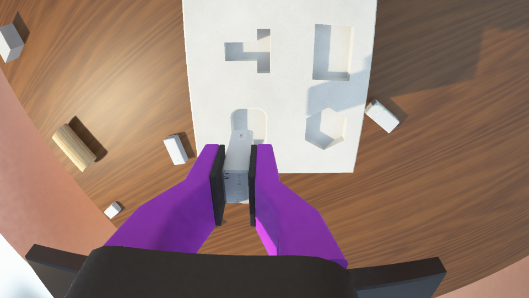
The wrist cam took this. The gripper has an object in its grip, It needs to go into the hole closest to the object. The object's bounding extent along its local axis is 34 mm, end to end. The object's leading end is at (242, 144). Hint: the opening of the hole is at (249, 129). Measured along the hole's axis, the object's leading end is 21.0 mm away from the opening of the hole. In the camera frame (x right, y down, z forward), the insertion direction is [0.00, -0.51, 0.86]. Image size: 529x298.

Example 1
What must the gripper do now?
It's lined up and straight, so slide it straight in.
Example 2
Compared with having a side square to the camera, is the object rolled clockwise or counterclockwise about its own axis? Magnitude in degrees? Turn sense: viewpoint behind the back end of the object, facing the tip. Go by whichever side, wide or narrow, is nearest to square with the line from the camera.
Counterclockwise, 9°
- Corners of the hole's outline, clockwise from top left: (231, 109), (265, 109), (265, 147), (233, 147)
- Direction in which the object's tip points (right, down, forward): [0.00, -0.51, 0.86]
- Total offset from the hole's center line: 3.1 mm
